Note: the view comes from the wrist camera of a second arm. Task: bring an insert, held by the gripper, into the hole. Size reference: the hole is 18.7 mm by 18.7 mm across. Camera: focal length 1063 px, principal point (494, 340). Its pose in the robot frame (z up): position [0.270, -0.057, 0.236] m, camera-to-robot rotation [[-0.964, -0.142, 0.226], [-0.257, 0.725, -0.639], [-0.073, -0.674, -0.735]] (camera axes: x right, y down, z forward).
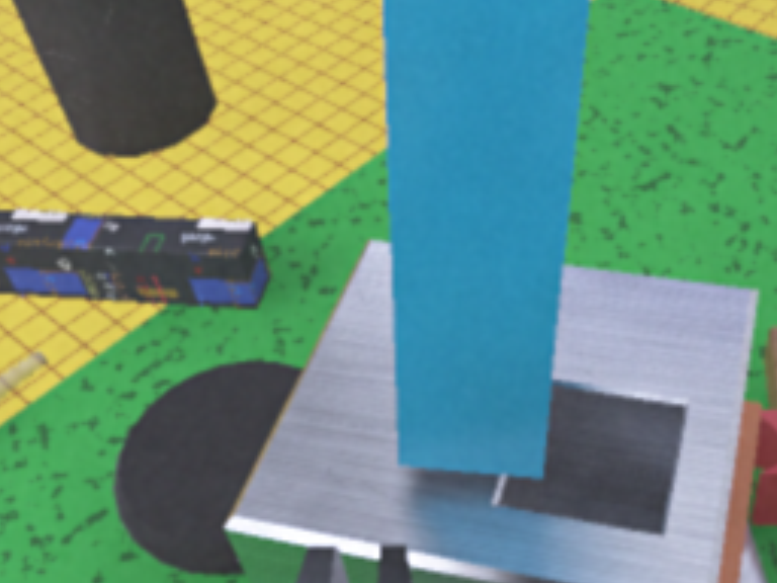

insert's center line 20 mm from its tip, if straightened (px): (460, 303)

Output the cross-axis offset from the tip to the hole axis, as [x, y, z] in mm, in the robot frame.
[-14.2, 0.1, 0.0]

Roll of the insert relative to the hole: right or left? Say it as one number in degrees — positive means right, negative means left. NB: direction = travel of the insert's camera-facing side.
10.3

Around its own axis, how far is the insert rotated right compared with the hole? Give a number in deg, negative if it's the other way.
10.3

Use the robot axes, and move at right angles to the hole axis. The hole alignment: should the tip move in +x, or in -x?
-x
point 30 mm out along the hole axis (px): (592, 265)
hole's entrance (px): (594, 450)
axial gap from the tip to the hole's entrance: 1.9 mm

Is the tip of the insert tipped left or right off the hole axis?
left

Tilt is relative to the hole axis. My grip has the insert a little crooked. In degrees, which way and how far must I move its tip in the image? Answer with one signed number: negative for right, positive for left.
-6.5°

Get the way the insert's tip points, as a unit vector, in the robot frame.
[0.08, 0.13, -0.99]
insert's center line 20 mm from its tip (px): (481, 289)

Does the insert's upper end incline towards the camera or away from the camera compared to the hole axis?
away

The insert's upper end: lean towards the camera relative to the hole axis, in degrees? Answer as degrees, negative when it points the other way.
-6.1
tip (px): (476, 420)
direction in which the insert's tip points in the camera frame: [-0.04, 0.75, 0.66]
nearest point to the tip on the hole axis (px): (593, 440)

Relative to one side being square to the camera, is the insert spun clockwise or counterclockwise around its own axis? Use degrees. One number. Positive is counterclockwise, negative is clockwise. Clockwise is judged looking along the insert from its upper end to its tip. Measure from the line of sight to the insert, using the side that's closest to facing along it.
-4.0

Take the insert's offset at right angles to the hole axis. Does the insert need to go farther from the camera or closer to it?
Closer to the camera, by 4.3 mm.
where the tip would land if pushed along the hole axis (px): (478, 430)
